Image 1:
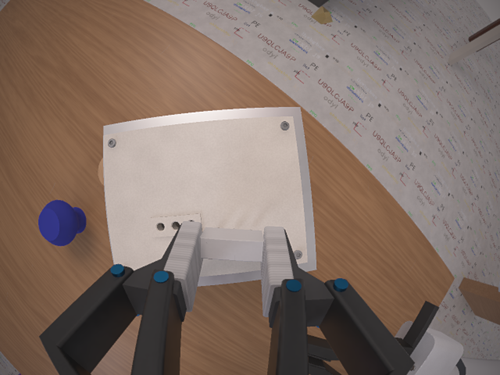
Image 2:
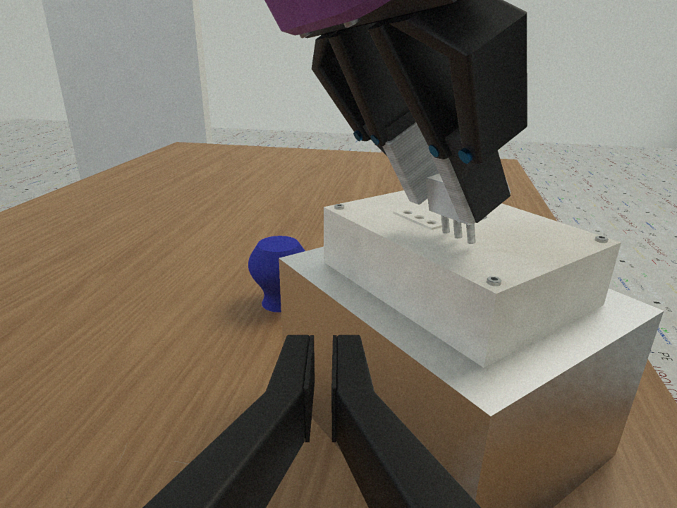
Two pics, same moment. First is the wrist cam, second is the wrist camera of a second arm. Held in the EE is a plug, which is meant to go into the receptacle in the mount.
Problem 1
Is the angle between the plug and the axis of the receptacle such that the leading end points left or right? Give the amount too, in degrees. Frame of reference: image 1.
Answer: right, 5°
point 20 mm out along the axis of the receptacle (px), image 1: [166, 231]
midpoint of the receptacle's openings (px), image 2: [419, 217]
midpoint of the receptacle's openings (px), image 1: [175, 225]

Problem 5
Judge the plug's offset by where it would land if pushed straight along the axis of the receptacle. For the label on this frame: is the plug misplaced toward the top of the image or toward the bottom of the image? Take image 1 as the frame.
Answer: Bottom

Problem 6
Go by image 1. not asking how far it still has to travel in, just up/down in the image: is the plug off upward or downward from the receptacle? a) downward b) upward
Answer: a

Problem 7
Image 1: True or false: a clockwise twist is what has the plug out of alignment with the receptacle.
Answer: True

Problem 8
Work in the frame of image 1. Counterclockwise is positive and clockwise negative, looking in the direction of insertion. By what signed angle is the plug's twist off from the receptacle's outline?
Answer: -9°
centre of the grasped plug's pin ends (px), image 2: [458, 237]
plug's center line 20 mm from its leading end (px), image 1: [231, 246]

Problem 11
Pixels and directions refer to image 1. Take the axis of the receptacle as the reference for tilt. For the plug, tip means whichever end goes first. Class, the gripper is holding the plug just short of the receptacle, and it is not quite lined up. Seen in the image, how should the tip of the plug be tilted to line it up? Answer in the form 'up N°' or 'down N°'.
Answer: down 9°

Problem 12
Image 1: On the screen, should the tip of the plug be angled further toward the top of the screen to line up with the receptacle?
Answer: No
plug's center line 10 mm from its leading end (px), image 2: [456, 214]
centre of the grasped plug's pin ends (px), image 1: [234, 231]

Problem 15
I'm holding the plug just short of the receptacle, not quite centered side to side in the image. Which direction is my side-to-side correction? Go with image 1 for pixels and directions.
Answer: Leftward.
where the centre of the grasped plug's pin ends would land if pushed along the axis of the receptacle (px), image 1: [234, 231]
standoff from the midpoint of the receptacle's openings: 1.1 mm
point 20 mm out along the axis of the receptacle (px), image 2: [423, 174]
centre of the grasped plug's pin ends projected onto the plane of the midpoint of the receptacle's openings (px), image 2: [458, 239]

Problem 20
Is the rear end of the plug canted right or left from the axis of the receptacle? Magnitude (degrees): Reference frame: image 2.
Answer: left, 10°

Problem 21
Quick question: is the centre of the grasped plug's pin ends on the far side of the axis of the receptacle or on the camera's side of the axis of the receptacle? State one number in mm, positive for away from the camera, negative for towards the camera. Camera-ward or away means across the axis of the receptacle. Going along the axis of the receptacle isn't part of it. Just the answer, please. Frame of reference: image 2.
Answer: -23.4

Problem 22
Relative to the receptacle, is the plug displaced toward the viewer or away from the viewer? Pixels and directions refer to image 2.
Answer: Toward the viewer
